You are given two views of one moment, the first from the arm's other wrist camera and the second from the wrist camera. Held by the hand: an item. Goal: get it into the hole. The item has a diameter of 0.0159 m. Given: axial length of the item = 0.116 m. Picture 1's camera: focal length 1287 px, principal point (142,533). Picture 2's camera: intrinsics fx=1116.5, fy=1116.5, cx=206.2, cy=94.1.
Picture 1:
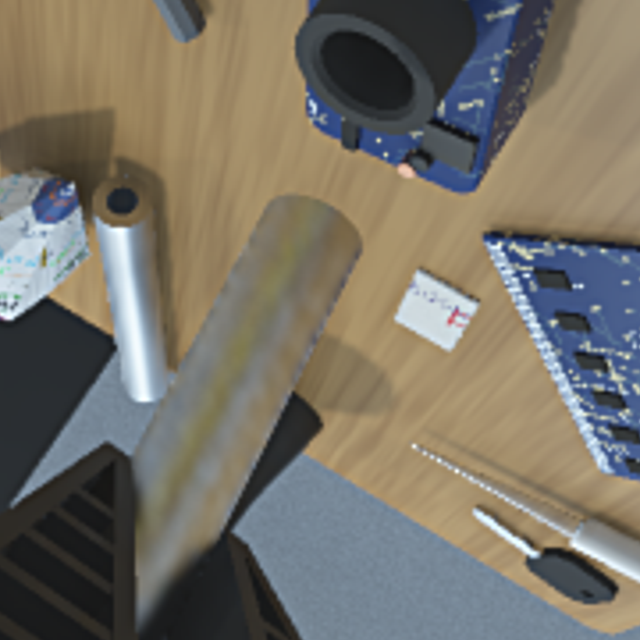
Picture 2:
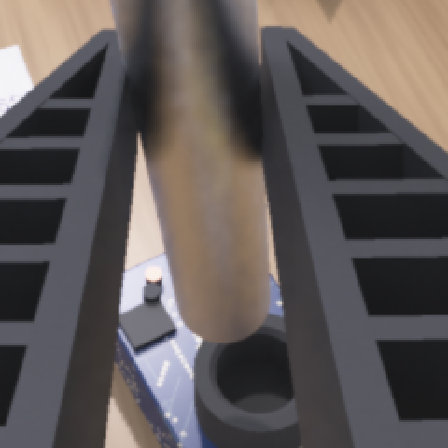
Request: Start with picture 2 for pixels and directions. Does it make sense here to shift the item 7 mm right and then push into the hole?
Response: Not yet. Tilt the item's back end 3° right and 7° to the far side, pivoting on its tip. Then make that move, and push it straight in.
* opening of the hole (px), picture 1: (363,76)
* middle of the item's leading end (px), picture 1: (312,231)
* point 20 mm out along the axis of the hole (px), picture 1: (296,176)
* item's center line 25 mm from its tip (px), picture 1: (242,365)
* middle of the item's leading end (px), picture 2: (223,298)
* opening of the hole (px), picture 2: (258,369)
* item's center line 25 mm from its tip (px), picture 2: (214,230)
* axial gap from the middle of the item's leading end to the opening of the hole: 25 mm
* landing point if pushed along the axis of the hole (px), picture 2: (222,369)
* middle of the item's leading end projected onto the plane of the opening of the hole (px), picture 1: (395,105)

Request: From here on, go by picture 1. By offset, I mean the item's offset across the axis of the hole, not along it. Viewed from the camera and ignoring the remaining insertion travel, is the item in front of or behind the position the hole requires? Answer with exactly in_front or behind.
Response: behind

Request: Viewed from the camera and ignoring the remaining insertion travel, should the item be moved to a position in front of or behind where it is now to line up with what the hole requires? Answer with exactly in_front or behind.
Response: in_front
